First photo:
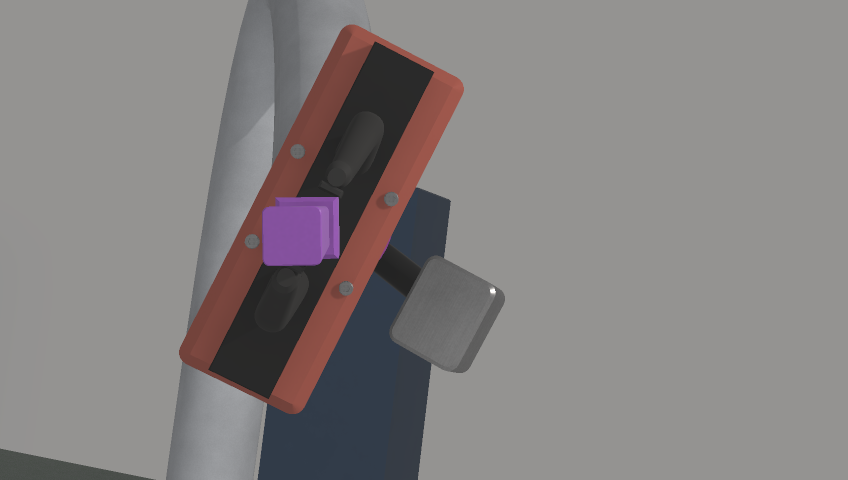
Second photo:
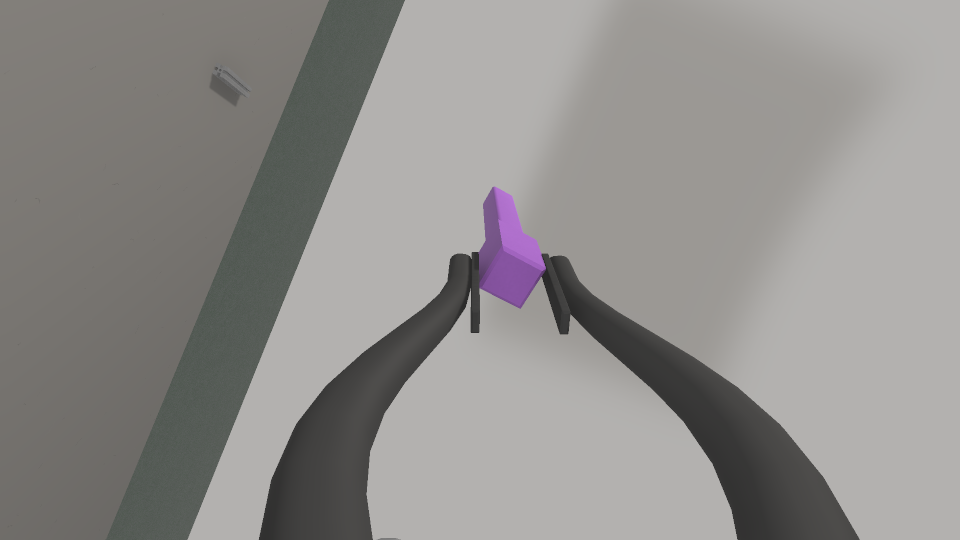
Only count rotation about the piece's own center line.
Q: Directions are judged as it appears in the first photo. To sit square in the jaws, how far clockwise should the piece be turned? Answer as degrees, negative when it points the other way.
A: 28
